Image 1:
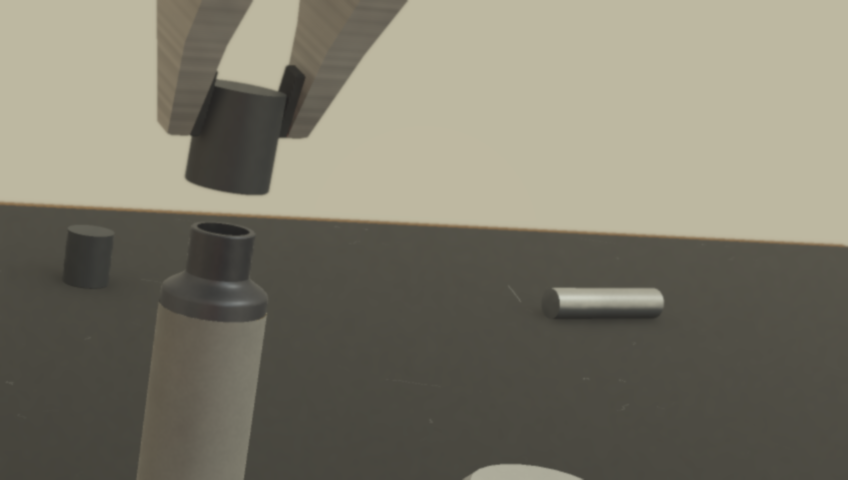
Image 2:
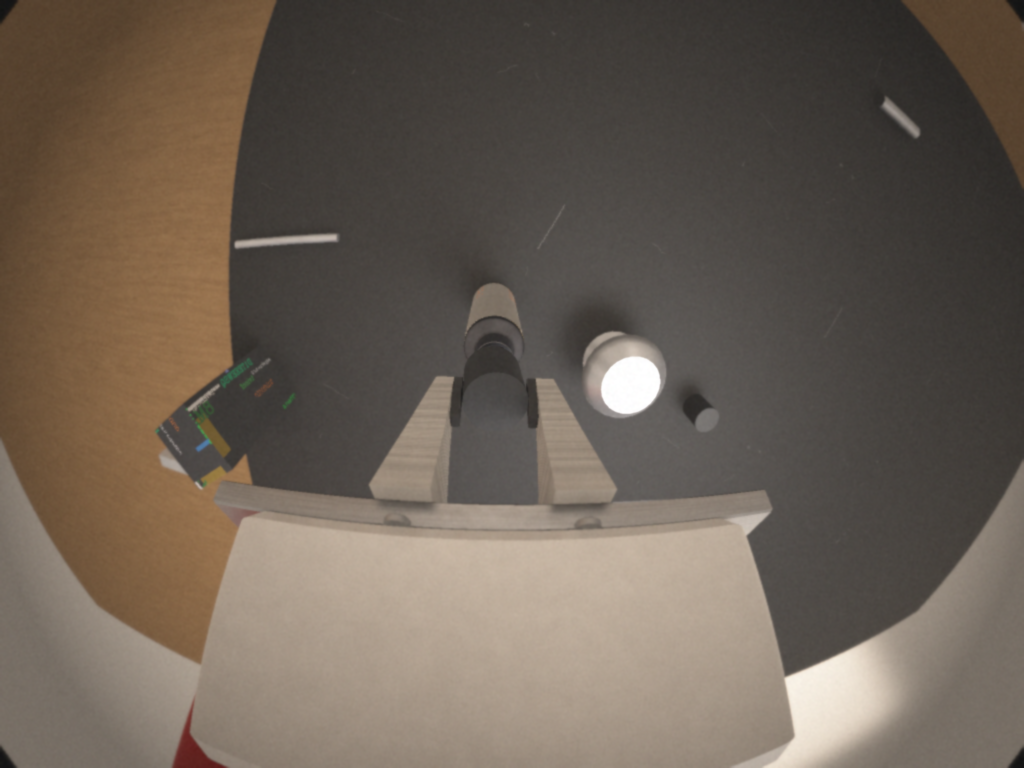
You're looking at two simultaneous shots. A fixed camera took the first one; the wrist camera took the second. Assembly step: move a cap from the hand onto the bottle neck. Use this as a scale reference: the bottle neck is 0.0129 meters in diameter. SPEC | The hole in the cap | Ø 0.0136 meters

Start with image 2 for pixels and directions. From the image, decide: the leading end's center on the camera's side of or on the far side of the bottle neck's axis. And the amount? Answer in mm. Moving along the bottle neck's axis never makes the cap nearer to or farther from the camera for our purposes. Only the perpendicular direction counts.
far side, 0.2 mm
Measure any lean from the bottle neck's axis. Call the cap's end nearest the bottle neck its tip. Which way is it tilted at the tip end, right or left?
left
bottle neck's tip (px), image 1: (223, 229)
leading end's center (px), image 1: (226, 185)
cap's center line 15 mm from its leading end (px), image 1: (239, 111)
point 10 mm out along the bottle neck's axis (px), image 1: (229, 180)
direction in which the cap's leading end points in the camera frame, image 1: [-0.19, 0.97, 0.18]
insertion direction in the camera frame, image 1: [-0.15, 0.97, 0.20]
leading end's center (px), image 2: (492, 372)
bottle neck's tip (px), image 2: (494, 360)
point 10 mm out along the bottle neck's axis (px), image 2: (494, 373)
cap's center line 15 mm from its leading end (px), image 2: (494, 394)
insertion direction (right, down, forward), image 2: [-0.05, -0.42, 0.91]
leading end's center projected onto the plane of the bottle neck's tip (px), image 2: (492, 361)
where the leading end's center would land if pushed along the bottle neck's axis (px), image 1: (220, 229)
